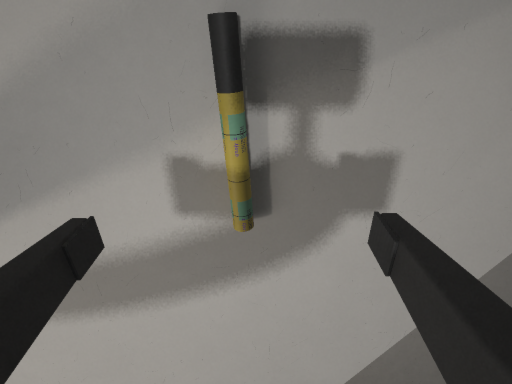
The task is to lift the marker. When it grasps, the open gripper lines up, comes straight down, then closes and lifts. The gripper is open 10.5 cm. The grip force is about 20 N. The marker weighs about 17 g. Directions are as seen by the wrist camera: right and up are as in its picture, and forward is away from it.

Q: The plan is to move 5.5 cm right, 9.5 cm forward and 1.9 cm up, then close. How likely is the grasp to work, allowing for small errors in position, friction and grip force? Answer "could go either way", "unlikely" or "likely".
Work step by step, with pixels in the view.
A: Open fingertips: (248, 187) and (393, 185)
Their height above the table: 0.7 cm
Way in: a finger hits the marker at (238, 186).
Answer: unlikely

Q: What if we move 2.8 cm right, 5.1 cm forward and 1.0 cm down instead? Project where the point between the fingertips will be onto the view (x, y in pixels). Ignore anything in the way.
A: (290, 234)

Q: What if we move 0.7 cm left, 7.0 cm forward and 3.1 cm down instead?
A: (231, 263)

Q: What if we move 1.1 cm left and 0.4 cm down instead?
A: (206, 240)

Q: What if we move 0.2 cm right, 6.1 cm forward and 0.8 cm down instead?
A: (245, 228)
